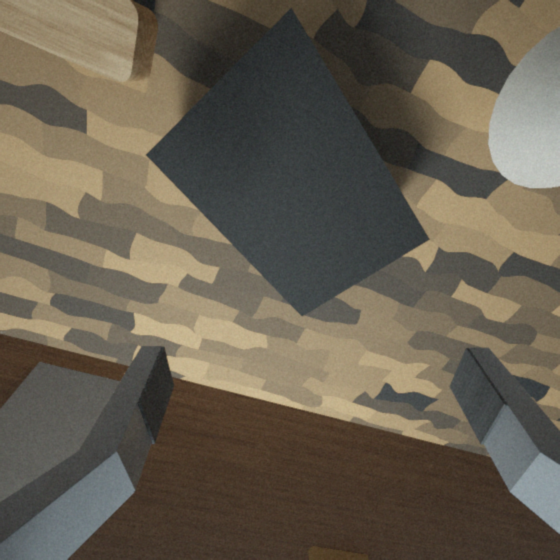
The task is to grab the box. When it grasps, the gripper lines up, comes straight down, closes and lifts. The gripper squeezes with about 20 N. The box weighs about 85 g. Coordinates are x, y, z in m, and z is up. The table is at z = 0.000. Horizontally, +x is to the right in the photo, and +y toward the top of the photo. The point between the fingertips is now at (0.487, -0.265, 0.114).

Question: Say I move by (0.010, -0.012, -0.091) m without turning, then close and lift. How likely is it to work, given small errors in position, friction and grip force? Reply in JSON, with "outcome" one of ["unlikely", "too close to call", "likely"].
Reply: {"outcome": "unlikely"}

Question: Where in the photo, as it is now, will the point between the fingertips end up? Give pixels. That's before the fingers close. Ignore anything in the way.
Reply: (316, 252)
